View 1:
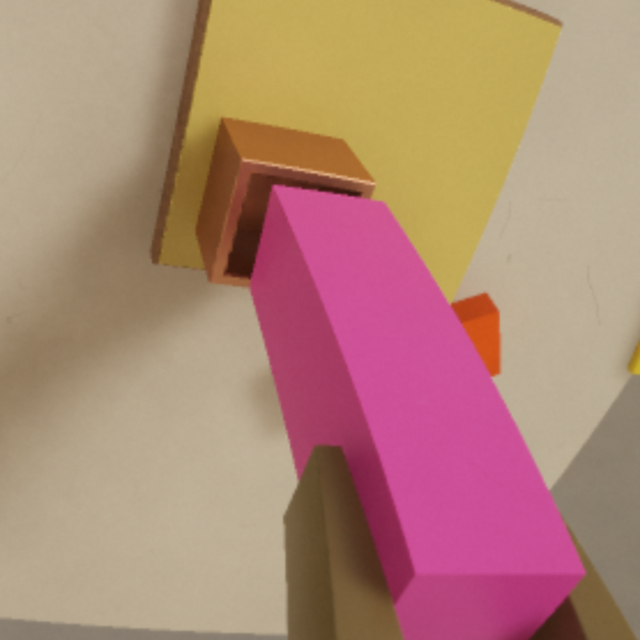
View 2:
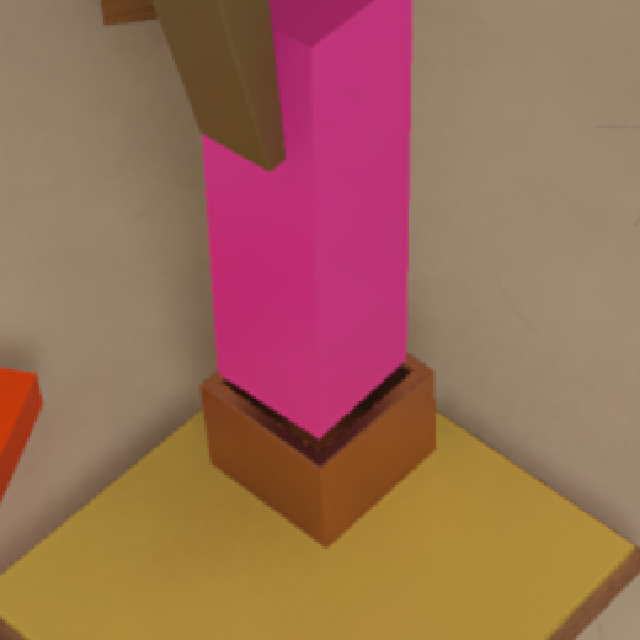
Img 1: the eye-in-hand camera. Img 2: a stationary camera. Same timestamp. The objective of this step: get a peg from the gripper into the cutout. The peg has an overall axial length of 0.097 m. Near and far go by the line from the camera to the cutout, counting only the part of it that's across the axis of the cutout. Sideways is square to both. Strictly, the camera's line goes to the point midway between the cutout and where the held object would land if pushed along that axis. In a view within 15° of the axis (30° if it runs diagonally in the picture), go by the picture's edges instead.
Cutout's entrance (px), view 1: [292, 234]
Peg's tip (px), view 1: [316, 245]
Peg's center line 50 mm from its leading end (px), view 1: [379, 393]
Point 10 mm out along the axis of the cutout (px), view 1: [302, 257]
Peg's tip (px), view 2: [312, 366]
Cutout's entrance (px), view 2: [317, 376]
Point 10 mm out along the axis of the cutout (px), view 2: [314, 343]
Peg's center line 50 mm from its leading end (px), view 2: [308, 181]
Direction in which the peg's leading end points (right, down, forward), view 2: [-0.04, 0.74, 0.67]
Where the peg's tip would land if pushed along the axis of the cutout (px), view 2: [314, 391]
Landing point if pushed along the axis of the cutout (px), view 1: [307, 227]

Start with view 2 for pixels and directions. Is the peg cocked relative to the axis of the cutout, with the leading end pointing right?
No

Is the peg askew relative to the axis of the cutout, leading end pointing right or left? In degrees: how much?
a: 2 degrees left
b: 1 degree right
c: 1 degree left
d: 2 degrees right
a

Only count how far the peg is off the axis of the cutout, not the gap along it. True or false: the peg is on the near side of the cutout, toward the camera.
True

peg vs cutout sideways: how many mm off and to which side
0.8 mm, left
